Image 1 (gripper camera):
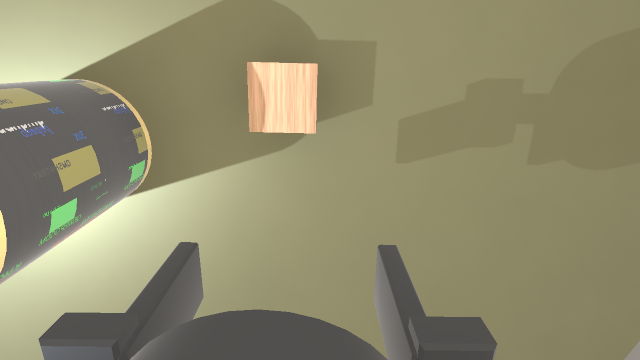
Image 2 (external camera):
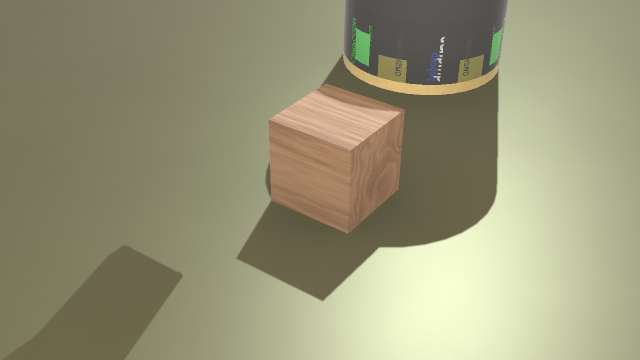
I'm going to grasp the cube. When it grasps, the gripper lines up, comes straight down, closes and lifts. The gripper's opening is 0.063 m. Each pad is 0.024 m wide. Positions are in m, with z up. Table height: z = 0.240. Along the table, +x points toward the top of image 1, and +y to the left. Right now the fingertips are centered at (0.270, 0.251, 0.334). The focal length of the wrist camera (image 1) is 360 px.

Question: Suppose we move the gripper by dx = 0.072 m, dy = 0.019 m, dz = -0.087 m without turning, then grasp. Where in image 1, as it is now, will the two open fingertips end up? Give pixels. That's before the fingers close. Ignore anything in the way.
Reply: (204, 62) and (322, 64)

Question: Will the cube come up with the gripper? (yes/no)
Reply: yes
